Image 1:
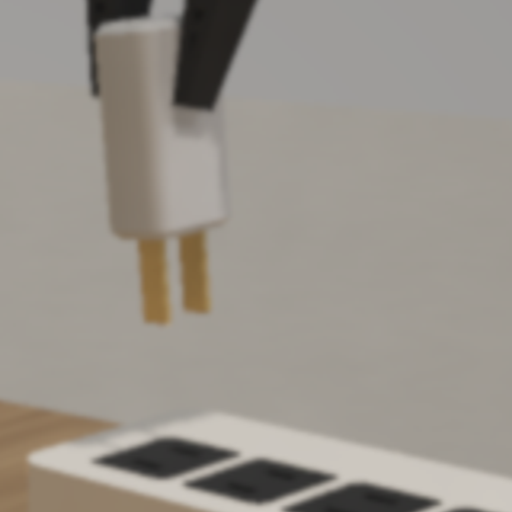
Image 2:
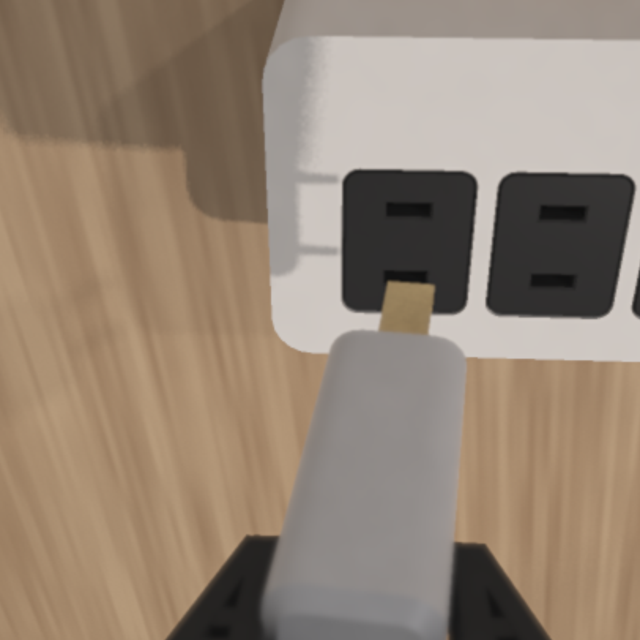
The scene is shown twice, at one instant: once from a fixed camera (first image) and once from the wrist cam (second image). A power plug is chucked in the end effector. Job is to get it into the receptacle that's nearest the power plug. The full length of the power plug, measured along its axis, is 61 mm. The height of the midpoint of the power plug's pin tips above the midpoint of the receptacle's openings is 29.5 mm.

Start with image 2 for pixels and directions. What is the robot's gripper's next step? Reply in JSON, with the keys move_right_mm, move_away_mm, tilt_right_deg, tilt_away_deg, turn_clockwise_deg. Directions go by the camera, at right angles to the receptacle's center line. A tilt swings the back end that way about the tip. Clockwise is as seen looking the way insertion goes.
{"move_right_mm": 0.0, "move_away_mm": 3.4, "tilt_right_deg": 6, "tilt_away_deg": 0, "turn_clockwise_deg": 0}
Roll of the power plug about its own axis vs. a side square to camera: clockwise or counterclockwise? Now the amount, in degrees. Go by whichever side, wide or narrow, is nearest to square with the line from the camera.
counterclockwise, 5°
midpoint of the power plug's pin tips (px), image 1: (177, 318)
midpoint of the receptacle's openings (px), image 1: (165, 457)
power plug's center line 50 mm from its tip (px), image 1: (160, 75)
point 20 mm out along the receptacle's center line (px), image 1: (167, 365)
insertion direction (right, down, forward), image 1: [0.03, 0.95, 0.32]
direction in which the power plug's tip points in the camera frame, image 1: [0.11, 0.96, 0.25]
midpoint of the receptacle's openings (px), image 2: (406, 245)
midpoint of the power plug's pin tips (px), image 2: (409, 325)
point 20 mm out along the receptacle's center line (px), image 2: (408, 309)
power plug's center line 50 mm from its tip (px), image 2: (364, 598)
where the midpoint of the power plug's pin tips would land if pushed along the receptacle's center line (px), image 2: (406, 226)
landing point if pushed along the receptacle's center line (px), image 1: (175, 453)
